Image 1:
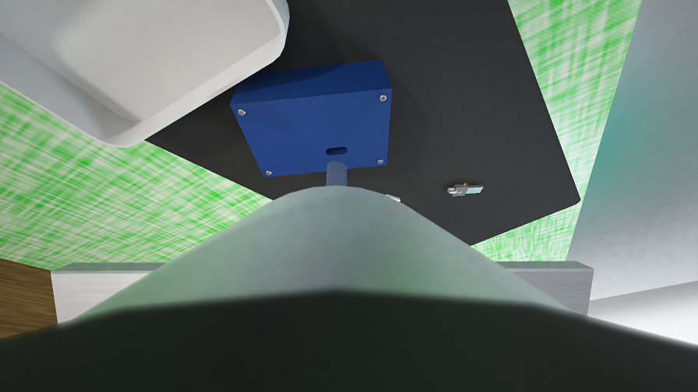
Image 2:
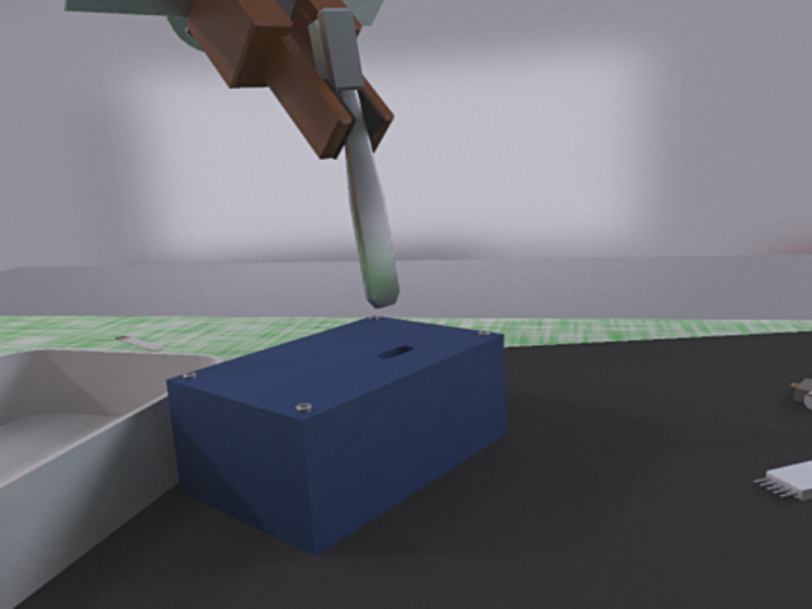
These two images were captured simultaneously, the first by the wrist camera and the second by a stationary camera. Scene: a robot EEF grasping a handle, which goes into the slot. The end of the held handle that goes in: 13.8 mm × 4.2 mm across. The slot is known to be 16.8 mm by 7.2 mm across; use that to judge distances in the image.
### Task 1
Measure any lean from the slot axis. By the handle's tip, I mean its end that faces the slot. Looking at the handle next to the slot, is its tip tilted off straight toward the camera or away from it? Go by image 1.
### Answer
Its tip is tilted off away from the camera.

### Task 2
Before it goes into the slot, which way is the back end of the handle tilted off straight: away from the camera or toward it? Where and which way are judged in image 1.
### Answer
The back end is tilted 6.1° toward the camera.

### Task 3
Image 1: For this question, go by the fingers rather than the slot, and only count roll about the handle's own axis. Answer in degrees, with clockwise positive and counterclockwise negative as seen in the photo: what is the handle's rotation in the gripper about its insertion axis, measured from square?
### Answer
+9.7°

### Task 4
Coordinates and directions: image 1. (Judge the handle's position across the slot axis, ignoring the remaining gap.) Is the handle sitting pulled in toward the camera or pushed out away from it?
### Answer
Pulled in toward the camera, 3.5 mm.

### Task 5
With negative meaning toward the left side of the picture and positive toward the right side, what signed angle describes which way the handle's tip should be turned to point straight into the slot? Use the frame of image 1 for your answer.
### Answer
-2.7°

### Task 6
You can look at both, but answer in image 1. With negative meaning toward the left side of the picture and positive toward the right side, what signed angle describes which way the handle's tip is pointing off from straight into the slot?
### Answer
+2.7°

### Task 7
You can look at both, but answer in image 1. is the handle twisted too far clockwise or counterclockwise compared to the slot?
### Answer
clockwise
